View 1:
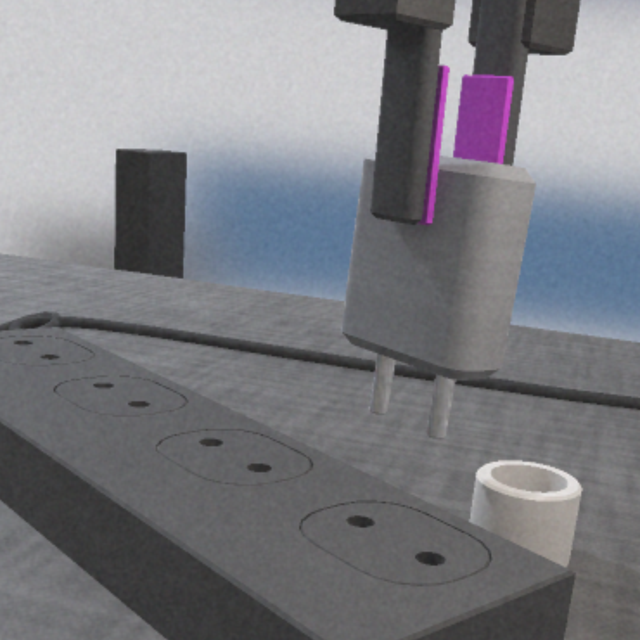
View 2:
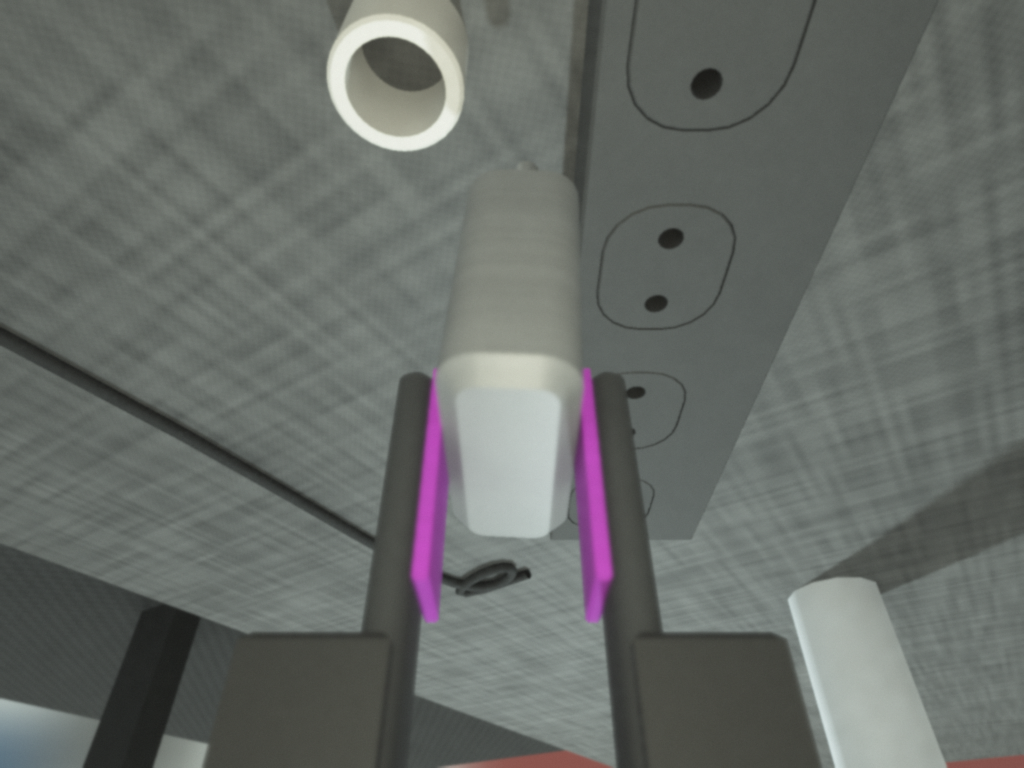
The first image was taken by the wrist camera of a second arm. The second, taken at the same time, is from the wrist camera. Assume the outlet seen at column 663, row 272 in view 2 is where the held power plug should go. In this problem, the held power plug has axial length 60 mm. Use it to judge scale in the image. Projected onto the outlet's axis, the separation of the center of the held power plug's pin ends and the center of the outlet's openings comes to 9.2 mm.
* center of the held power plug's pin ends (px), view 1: [406, 424]
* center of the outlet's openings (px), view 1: [234, 454]
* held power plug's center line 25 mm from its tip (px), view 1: [423, 317]
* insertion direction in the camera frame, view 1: [-0.09, 0.95, 0.31]
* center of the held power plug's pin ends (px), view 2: [525, 214]
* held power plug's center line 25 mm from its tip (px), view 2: [520, 300]
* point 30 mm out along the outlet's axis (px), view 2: [686, 370]
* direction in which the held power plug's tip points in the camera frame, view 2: [0.05, -0.75, 0.66]
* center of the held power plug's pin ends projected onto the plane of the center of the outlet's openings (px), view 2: [525, 188]
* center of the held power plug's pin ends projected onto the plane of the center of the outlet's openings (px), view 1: [401, 461]
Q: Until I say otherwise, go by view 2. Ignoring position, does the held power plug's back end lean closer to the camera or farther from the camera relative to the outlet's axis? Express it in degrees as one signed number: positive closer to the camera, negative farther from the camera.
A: 1.3
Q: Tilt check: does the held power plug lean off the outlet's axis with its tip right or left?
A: right
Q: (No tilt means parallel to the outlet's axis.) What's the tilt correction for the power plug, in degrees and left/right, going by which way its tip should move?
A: 2.8° left
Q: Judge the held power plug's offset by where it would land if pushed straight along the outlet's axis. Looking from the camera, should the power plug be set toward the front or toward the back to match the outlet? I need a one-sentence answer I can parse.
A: It should be set toward the back.
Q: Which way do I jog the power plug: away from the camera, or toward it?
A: away
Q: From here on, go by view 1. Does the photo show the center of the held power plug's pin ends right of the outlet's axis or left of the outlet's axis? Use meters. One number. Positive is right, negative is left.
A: 0.0386
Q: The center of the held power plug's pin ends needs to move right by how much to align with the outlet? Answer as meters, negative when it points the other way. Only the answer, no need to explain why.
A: -0.0386
